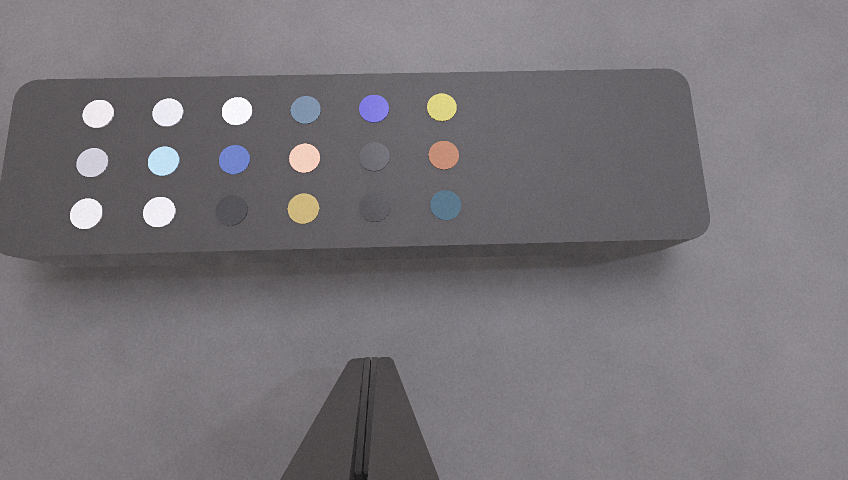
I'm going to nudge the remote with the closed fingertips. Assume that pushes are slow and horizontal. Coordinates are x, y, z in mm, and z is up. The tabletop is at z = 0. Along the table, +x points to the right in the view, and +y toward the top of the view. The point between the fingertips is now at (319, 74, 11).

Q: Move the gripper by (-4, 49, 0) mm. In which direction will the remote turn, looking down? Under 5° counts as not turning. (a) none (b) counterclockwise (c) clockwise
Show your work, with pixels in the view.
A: The push goes from (371, 364) to (359, 158).
In the view, it goes mostly up.
The center of mass is at (361, 170). Projected to the push's height, it's at (360, 166).
The push's line passes through the center of mass.
Pushing up, through the center of mass, slides it with almost no turn.
Answer: a

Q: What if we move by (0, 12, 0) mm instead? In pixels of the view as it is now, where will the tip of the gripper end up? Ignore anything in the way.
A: (373, 308)
